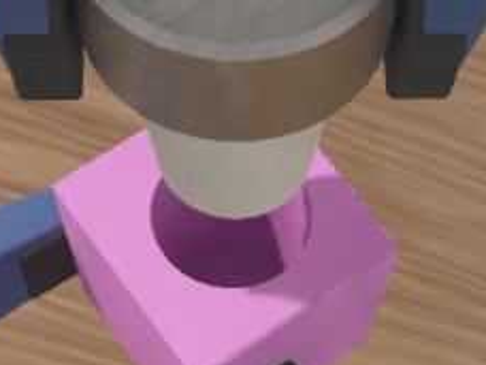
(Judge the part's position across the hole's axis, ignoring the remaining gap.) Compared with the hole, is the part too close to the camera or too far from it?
Too close

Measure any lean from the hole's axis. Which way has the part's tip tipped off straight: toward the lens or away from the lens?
Toward the lens, by 2°.

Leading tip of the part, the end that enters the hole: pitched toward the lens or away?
Toward the lens

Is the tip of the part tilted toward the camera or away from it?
toward
